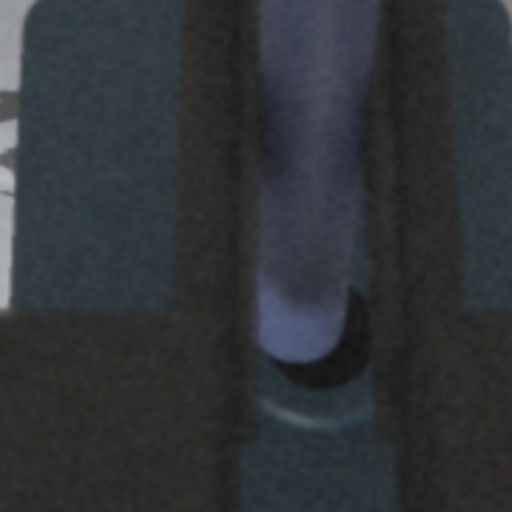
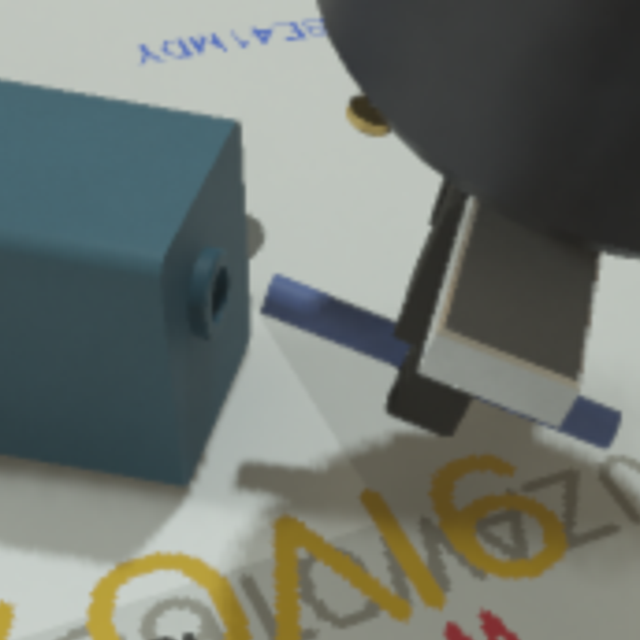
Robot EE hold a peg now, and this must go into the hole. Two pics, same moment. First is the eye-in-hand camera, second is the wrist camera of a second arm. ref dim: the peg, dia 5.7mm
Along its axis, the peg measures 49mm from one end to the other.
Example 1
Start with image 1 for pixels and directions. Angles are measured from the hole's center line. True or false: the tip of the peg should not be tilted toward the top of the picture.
False
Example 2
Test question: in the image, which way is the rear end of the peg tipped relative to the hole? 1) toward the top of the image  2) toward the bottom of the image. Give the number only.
1
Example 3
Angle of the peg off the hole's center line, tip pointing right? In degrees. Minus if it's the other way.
-1.0
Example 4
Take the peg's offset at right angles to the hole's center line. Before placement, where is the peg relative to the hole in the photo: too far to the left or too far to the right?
It's too far to the left.
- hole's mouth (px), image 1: (320, 330)
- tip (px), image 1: (297, 318)
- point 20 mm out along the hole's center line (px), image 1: (330, 257)
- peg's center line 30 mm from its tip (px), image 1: (317, 46)
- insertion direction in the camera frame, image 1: [0.00, 0.43, 0.90]
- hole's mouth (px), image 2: (219, 295)
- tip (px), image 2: (267, 293)
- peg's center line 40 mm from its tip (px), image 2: (550, 405)
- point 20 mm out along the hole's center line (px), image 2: (372, 322)
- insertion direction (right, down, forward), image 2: [-0.98, -0.17, 0.01]
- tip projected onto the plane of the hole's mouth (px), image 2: (223, 285)
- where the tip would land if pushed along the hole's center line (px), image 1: (295, 337)
